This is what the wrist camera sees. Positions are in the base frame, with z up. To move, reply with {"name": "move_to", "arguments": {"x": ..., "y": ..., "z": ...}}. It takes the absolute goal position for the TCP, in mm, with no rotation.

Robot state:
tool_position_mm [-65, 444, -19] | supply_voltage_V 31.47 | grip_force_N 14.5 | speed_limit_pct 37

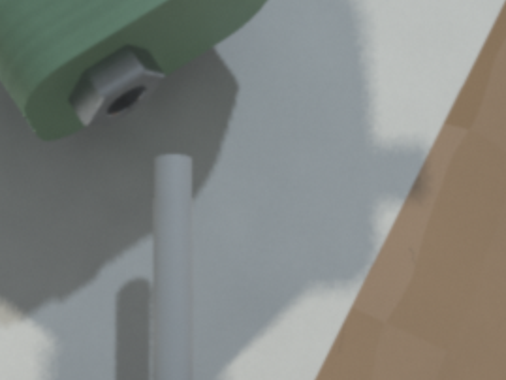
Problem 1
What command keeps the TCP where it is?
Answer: {"name": "move_to", "arguments": {"x": -65, "y": 444, "z": -19}}
